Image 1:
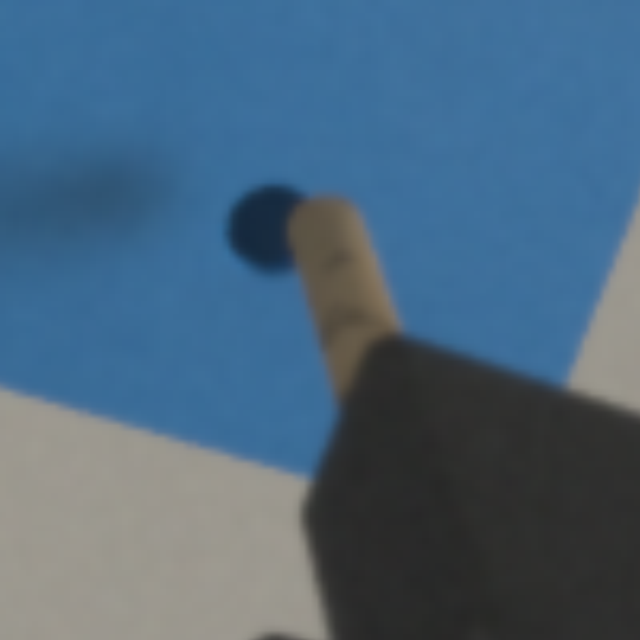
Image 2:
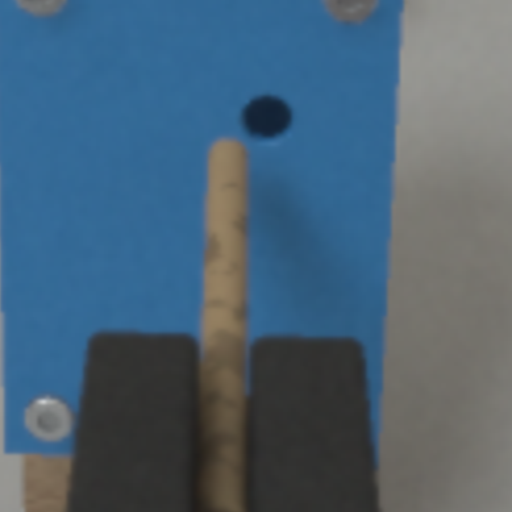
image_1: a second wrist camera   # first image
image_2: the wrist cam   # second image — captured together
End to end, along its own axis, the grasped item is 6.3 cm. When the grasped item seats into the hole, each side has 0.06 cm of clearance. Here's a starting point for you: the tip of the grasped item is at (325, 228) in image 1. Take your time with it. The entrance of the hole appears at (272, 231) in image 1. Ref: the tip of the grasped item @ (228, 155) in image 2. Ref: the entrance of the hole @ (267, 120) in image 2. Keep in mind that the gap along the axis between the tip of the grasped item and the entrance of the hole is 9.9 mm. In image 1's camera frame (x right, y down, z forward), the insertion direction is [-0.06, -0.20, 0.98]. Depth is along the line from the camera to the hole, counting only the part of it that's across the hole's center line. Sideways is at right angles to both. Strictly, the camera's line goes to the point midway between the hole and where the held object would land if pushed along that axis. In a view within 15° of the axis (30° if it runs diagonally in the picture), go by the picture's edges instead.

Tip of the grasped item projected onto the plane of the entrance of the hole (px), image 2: (232, 121)
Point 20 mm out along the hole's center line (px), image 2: (262, 191)
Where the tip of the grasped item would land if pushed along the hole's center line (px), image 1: (290, 170)
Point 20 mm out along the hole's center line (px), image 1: (344, 363)
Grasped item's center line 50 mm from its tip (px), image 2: (223, 427)

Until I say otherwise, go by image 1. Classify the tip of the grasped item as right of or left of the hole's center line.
Right

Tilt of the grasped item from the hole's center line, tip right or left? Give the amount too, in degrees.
Right, 4.8°

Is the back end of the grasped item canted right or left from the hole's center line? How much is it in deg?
Left, 4.8°

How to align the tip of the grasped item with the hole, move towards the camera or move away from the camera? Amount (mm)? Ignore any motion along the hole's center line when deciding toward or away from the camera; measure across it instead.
Away, 2.7 mm

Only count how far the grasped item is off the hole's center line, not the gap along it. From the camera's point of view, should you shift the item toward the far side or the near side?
The far side

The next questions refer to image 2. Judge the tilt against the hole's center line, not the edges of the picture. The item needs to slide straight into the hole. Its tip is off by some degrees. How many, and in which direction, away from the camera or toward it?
4.9 degrees, toward the camera.

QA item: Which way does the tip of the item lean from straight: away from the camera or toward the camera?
The tip leans 4.9° toward the camera.
